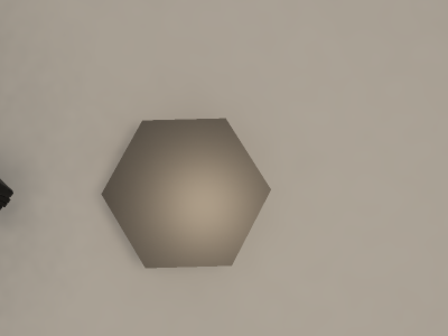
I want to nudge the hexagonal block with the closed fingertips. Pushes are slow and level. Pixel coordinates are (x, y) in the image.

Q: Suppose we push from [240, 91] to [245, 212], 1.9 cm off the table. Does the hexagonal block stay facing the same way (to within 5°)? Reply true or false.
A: false
